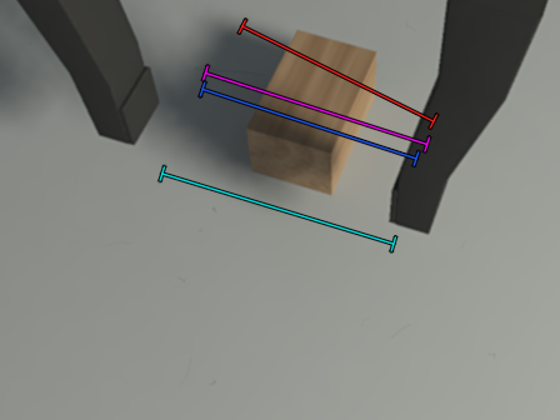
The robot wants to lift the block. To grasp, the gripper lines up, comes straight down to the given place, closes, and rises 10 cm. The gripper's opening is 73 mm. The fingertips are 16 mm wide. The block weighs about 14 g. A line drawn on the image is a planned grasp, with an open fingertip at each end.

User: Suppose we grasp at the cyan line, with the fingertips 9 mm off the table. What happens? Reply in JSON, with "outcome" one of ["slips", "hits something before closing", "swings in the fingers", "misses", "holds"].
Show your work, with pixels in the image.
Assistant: Open fingertips: (162, 173) and (393, 243)
Way in: clear.
Between the pads: nothing. They close 7 mm to the side of it.
Answer: {"outcome": "misses"}
